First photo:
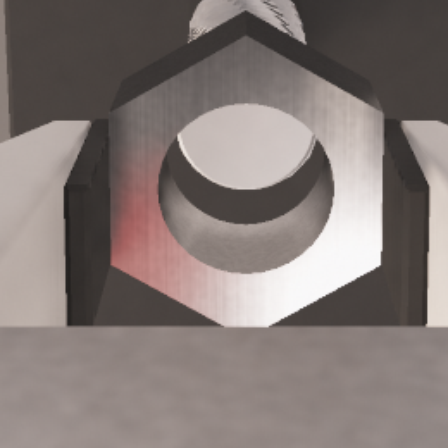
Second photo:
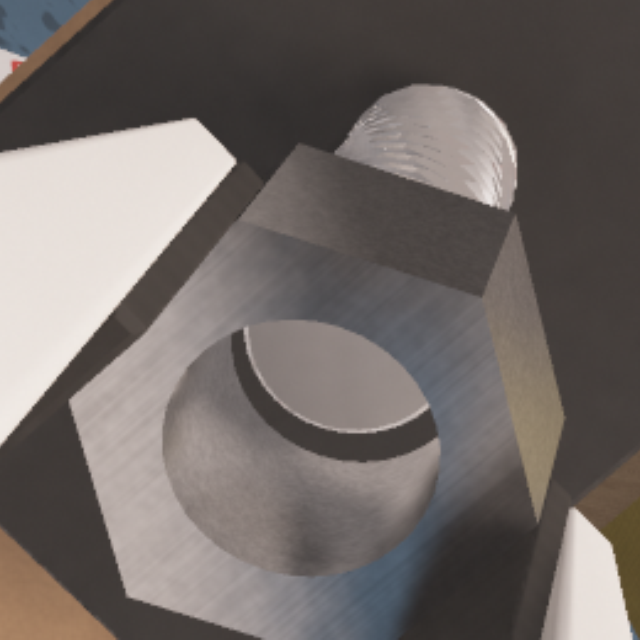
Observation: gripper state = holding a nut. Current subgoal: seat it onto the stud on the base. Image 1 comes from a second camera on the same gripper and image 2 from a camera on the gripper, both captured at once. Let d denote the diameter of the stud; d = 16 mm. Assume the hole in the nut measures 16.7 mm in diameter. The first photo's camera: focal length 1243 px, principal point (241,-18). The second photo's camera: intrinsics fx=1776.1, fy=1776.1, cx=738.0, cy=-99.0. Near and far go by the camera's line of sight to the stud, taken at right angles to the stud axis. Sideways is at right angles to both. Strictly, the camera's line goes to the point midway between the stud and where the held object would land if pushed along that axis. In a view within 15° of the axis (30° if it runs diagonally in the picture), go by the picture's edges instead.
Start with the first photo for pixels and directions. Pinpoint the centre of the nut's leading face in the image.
(245,148)

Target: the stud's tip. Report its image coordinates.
(246,124)

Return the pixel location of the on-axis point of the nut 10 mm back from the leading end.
(245,177)

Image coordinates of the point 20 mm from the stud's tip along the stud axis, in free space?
(246,196)

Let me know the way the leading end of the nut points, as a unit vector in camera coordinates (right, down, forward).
[0.00, -0.15, 0.99]

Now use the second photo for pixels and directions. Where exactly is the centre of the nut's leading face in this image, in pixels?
(354,348)

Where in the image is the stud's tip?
(353,332)

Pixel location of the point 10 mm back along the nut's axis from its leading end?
(316,420)

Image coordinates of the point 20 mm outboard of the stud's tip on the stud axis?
(290,467)

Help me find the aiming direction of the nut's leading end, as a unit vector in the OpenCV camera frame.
[0.02, -0.20, 0.98]

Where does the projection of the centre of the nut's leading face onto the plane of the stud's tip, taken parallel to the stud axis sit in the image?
(366,322)

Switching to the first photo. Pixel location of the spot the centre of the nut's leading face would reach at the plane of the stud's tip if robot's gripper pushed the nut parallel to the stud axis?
(245,134)

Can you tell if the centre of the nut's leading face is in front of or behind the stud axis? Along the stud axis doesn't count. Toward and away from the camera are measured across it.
behind

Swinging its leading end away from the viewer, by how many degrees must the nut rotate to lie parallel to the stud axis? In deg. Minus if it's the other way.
-4

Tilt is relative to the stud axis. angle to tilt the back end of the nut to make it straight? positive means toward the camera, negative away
-4°
